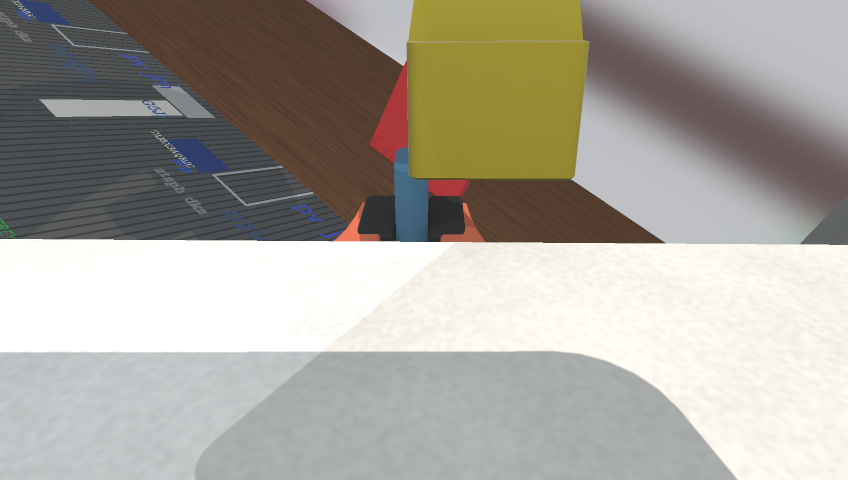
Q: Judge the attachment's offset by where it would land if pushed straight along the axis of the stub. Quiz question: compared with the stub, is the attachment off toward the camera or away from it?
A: Toward it
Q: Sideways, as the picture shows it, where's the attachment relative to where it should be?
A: Too far right
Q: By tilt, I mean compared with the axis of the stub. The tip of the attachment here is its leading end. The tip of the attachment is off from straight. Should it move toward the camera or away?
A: away
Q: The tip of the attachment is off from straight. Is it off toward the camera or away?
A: toward
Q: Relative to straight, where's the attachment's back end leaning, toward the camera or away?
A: It's leaning away from the camera.
